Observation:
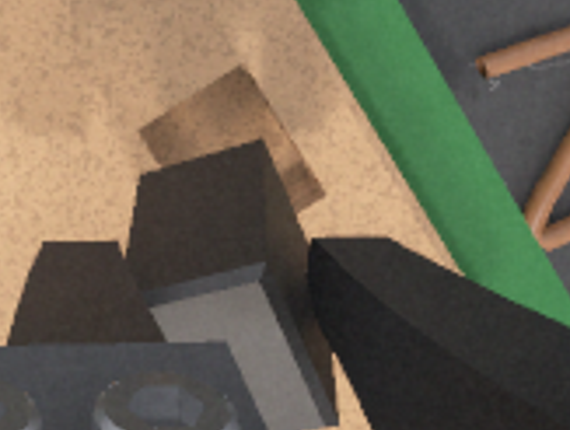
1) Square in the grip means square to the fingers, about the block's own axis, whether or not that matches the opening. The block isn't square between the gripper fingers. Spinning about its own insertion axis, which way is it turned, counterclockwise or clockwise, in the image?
counterclockwise

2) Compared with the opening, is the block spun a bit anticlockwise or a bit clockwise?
clockwise

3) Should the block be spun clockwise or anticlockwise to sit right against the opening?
anticlockwise

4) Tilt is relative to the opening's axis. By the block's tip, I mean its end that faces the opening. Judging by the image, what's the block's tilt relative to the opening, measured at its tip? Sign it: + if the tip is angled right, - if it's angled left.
13.9°

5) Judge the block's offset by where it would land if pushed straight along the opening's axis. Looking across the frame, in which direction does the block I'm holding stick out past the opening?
To the left.

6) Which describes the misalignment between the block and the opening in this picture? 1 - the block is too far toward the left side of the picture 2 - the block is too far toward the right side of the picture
1

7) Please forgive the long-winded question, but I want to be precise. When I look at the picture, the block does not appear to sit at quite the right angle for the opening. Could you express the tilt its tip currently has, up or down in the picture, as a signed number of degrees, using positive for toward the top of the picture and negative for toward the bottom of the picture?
+11.3°

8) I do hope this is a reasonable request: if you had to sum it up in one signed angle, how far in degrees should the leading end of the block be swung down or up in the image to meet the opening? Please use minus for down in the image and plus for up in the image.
-11.3°

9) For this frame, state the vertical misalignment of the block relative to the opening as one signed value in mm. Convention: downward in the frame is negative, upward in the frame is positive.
-3 mm
